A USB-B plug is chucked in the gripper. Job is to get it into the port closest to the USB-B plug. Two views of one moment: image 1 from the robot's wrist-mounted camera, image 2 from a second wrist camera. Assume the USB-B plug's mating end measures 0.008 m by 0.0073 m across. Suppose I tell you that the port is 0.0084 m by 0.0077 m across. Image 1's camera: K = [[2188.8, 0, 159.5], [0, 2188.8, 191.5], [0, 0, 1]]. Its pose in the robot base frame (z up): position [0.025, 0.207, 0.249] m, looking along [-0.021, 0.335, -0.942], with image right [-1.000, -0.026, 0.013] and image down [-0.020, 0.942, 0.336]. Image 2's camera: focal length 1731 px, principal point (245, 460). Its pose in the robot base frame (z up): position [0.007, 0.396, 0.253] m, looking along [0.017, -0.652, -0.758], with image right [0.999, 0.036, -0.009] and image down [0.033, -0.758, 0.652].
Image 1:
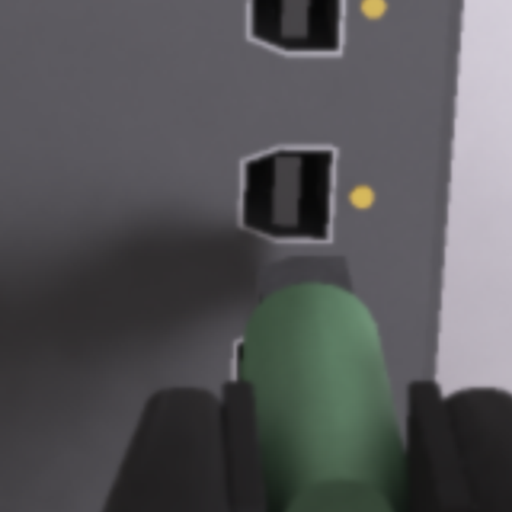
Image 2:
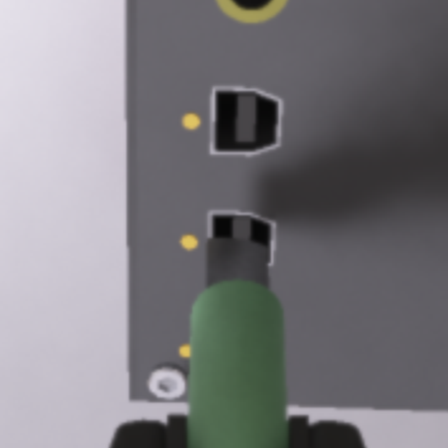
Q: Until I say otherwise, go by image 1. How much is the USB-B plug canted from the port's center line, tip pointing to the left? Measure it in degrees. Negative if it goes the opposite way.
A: -1
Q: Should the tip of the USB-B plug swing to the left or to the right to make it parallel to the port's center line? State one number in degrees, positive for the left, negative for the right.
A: 1
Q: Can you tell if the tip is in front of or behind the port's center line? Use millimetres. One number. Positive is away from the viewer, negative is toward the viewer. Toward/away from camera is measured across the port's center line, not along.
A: 4.9
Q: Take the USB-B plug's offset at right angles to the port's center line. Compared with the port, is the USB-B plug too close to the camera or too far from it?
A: Too far
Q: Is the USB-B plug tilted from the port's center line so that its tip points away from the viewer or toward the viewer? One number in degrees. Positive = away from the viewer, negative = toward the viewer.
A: 0
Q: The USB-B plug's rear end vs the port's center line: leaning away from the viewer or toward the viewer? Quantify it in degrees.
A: 0°
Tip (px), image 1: (300, 298)
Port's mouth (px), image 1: (287, 194)
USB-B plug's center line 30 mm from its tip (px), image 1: (325, 459)
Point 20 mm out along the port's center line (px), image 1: (304, 278)
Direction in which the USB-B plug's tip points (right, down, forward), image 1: [0.00, -0.34, 0.94]
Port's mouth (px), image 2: (241, 242)
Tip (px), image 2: (237, 265)
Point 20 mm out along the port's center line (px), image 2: (239, 335)
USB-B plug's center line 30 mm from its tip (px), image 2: (237, 422)
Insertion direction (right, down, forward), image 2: [0.01, -0.65, 0.76]
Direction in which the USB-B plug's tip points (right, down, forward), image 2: [0.00, -0.65, 0.76]
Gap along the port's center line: 12.4 mm
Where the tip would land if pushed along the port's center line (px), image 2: (238, 209)
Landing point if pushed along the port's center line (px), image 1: (290, 245)
